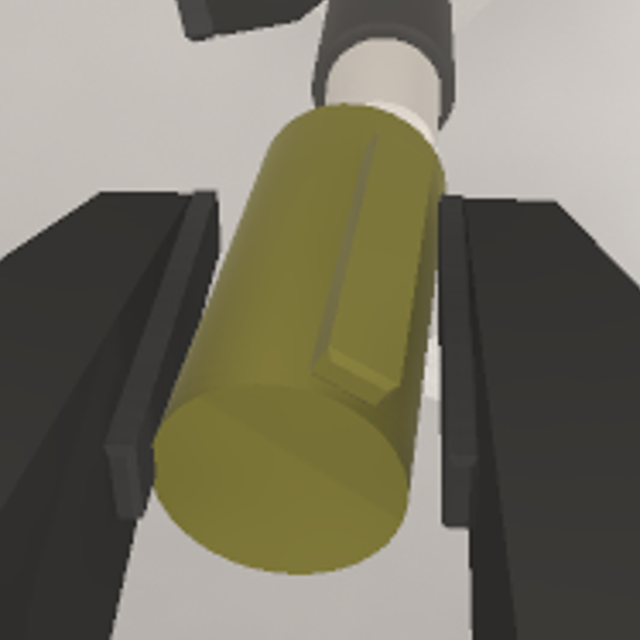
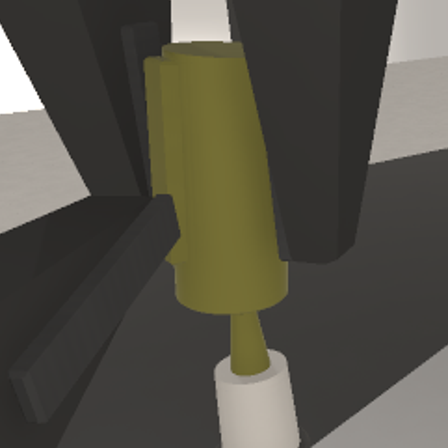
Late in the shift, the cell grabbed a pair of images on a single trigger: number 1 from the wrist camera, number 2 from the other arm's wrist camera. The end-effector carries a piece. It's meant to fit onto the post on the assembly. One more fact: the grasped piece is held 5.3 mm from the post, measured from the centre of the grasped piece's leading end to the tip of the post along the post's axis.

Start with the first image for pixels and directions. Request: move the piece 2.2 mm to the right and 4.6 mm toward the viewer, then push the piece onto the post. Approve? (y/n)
No. That move goes the wrong way. Swing the piece's tail end 4° to the right and 3° toward the viewer, pivoting on its leading end. Move the piece 2.2 mm to the right and 4.6 mm away from the viewer. Then push it straight on.
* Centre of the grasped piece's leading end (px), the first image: (353, 185)
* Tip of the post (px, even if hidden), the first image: (375, 203)
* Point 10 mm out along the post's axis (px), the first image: (371, 257)
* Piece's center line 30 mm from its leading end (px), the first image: (298, 404)
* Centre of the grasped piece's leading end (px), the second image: (233, 292)
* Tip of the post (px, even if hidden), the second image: (243, 309)
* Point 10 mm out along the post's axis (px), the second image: (235, 253)
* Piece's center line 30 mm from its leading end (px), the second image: (227, 103)
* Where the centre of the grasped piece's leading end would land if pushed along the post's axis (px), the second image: (237, 322)
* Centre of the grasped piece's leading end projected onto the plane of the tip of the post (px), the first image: (356, 159)
